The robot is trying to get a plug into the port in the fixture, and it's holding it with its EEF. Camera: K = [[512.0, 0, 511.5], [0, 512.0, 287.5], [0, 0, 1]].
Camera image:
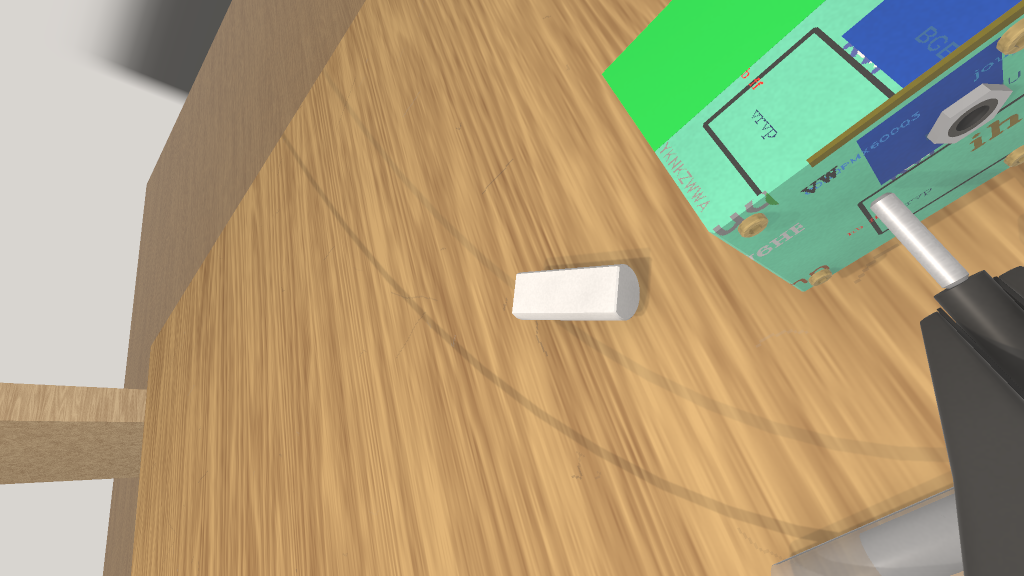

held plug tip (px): (879,198)
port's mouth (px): (972,118)
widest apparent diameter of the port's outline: 41 px
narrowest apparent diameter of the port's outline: 12 px
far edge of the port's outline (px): (975,123)
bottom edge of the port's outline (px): (956,130)
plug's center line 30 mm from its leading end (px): (1017,347)
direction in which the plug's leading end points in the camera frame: [-0.47, -0.82, 0.33]
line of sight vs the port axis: 68°
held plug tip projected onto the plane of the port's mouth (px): (871,190)
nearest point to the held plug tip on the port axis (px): (981,126)
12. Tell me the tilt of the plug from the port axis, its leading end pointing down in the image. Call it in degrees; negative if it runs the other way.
-2
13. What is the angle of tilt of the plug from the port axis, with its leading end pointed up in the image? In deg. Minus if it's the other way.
2
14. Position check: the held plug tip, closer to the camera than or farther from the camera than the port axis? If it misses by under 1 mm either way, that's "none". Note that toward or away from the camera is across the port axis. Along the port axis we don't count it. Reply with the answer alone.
none
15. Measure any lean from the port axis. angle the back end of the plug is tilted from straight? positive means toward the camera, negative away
-15°
